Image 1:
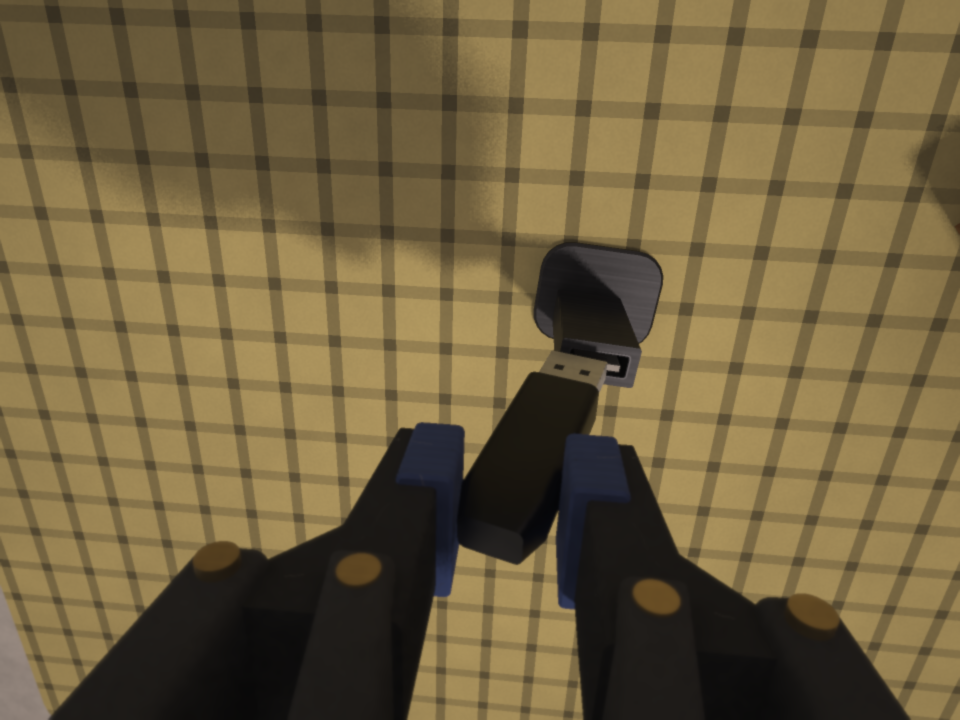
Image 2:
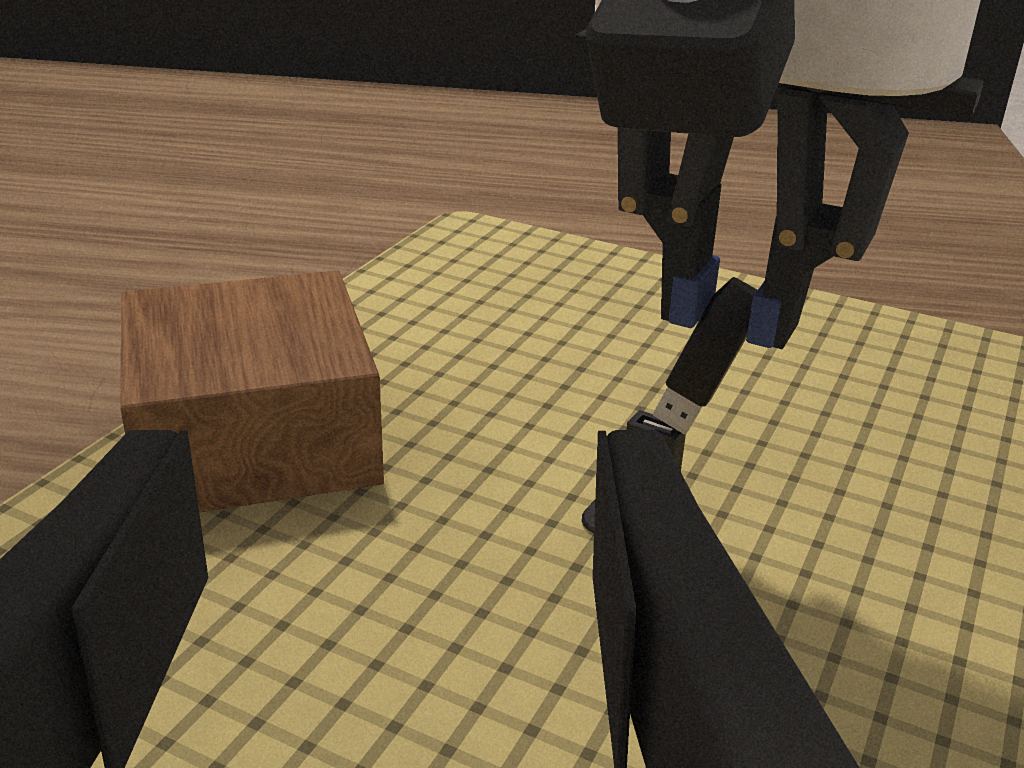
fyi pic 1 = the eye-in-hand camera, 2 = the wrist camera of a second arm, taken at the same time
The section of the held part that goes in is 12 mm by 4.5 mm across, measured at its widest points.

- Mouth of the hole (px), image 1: x=598, y=363
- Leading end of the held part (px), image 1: x=578, y=364
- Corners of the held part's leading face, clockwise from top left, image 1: x=551, y=349, x=607, y=361, x=605, y=379, x=550, y=367
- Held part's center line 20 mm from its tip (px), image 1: x=549, y=420
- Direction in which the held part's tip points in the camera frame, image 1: [0.39, -0.51, 0.77]
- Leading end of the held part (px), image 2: x=670, y=422
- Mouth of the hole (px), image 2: x=657, y=424
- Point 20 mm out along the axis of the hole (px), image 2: x=663, y=369
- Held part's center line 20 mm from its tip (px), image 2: x=699, y=371
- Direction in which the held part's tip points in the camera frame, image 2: [-0.37, 0.80, 0.47]
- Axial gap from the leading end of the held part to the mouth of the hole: 2 mm
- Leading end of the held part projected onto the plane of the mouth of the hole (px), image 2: x=669, y=428
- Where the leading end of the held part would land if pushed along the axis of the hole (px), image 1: x=577, y=360
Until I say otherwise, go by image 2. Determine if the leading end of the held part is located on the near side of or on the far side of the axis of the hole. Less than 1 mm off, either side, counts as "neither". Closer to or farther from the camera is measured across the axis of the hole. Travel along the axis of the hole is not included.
Near side
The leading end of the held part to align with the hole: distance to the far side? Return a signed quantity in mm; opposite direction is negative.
+2
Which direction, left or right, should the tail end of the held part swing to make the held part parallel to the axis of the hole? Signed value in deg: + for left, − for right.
+20
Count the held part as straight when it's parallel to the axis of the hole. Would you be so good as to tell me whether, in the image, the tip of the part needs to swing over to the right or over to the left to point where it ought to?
It needs to swing 20° over to the right.
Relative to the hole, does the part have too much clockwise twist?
No.
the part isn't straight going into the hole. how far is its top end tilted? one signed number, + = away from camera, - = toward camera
+5°
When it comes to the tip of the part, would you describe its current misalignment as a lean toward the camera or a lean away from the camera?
Toward
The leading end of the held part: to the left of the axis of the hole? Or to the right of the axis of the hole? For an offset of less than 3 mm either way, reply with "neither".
Right
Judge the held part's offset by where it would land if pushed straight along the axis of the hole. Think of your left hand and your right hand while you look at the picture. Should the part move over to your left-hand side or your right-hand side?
It should move over to the left-hand side.
